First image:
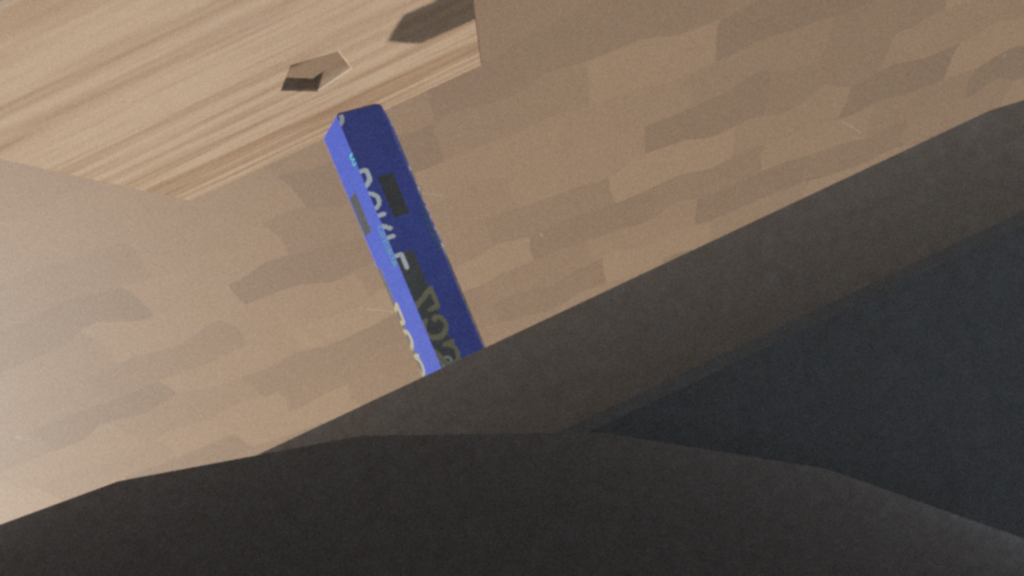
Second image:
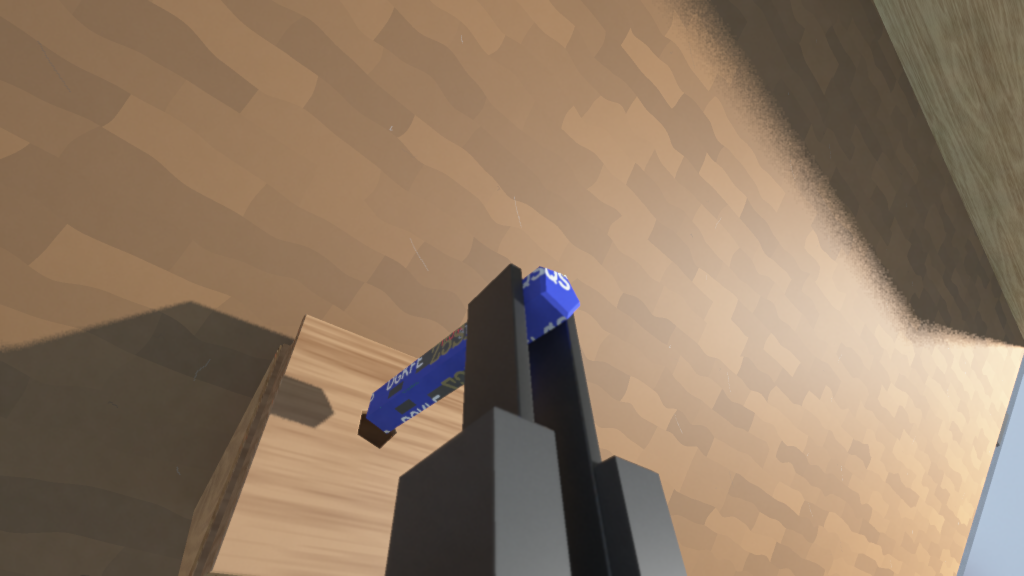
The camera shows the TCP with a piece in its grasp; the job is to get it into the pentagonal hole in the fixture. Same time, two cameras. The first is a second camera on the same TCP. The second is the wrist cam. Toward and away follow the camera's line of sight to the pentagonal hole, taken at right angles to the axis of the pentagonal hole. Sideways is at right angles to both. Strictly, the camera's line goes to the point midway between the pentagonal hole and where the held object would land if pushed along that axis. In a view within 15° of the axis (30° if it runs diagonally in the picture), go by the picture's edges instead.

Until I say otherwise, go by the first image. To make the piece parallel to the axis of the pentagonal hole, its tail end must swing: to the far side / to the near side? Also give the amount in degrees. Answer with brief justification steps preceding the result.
If it were straight, the piece would be seen about 71° from end-on
It's seen about 67° from end-on
Its tail end leans 71 - 67 = 4° to the near side, so its tip points to the far side
Answer: Far side, 4°
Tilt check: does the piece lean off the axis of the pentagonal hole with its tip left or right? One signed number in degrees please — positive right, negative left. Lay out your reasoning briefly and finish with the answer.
Tip at (356, 119)
50 mm back along its center line: (439, 320)
If it were straight, that would be at (448, 316)
The difference has a component of 9.9 px left
At about 4.38 px/mm, that's 9.9 / 4.38 = 2.3 mm
Its tail end leans asin(2.3 / 50) = 3° that way, so its tip points right
Answer: +3
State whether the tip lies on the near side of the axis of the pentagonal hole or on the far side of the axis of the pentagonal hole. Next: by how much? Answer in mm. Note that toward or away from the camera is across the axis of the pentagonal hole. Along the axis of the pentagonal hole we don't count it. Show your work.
The first image: tip at (356, 119), pentagonal hole at (316, 73)
The second image: tip at (383, 412), pentagonal hole at (376, 426)
Let g be the gap along the axis, d the offset away from the first image's camera, and s the offset to the right in the first image
s ≈ 3.7 mm
In the first image it looks 11.8 mm out along the axis: 0.91 g + 0.41 d - 0.01 s = 11.8
In the second image it looks -2.4 mm across the axis (down is positive): -0.47 d - 0.88 s = -2.4
Solving: g = 13.8 mm, d = -1.8 mm
Answer: Near side, 1.8 mm
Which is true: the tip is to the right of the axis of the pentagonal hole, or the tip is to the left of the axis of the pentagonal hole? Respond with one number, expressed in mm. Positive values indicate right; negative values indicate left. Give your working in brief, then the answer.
Tip at (356, 119), pentagonal hole at (316, 73)
Gap along the axis ≈ 13.8 mm
Pushed straight in, it lands at (330, 64)
Its miss has a component of 16.3 px right
Scale that way ≈ 4.39 px/mm
Offset = 16.3 / 4.39 = 3.7 mm
Answer: +3.7
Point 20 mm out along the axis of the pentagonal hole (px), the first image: (354, 152)
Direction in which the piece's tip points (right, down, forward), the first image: [-0.39, -0.92, 0.03]
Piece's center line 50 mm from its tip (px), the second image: (461, 358)
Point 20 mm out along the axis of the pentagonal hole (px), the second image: (401, 405)
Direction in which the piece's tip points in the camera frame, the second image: [-0.67, 0.50, 0.56]
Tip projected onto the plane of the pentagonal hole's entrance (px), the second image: (367, 426)
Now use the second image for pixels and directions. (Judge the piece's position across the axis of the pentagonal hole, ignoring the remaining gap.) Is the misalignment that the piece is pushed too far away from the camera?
No
